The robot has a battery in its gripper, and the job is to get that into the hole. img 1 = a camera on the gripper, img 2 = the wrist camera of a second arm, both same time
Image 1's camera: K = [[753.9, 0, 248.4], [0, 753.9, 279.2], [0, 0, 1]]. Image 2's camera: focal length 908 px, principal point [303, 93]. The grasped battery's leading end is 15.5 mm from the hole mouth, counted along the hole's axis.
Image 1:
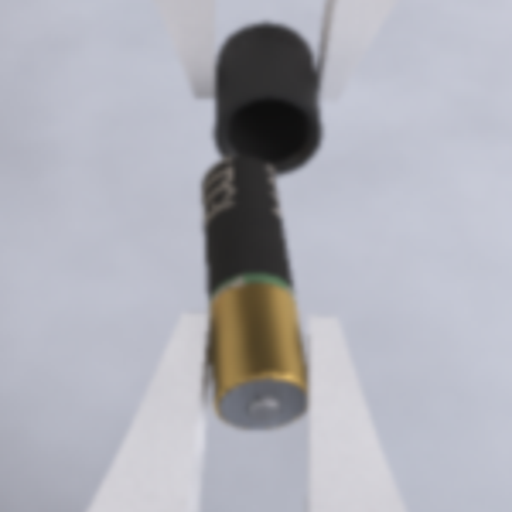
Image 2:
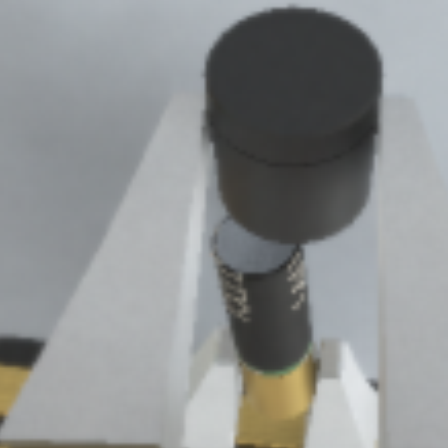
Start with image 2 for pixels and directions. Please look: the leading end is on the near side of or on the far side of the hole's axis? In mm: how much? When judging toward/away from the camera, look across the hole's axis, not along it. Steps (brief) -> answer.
Image 2: leading end at [256, 239], hole at [294, 178]
Image 1: leading end at [238, 184], hole at [268, 136]
Let g be the gap along the axis, d the offset away from image 2's camera, and s the offset to the right in image 2
s ≈ -6.2 mm
In image 2 it looks 9.6 mm out along the axis: 0.57 g - 0.82 d - 0.03 s = 9.6
In image 1 it looks 8.6 mm out along the axis: 0.64 g + 0.75 d + 0.14 s = 8.6
Solving: g = 15.6 mm, d = -0.7 mm
Answer: 0.7 mm to the near side
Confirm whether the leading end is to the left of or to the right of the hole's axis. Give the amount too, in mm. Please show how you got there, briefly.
Leading end at [256, 239], hole at [294, 178]
Gap along the axis ≈ 15.5 mm
Pushed straight in, it lands at [252, 183]
Its miss has a component of 42.8 px left
Scale that way ≈ 6.93 px/mm
Offset = 42.8 / 6.93 = 6.2 mm
Answer: 6.2 mm left
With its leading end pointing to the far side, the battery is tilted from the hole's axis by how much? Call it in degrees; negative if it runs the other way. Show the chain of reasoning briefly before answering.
Leading end at [256, 239]
50 mm back along its center line: [281, 385]
If it were straight, that would be at [265, 367]
The difference has a component of 18.8 px to the near side
At about 4.84 px/mm, that's 18.8 / 4.84 = 3.9 mm
Its tail end leans asin(3.9 / 50) = 4° that way, so its leading end points to the far side
Answer: 4
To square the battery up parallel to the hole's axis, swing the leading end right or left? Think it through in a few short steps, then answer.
Leading end at [256, 239]
50 mm back along its center line: [281, 385]
If it were straight, that would be at [265, 367]
The difference has a component of 15.2 px right
At about 5.06 px/mm, that's 15.2 / 5.06 = 3.0 mm
Its tail end leans asin(3.0 / 50) = 3° that way, so its leading end points left
Answer: right
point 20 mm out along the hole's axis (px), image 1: [271, 206]
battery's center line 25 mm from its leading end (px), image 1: [249, 280]
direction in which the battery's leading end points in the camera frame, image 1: [-0.08, -0.73, 0.68]
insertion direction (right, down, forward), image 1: [-0.01, -0.77, 0.63]
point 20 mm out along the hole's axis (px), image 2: [295, 247]
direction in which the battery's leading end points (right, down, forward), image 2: [-0.06, -0.70, -0.72]
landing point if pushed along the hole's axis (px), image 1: [238, 131]
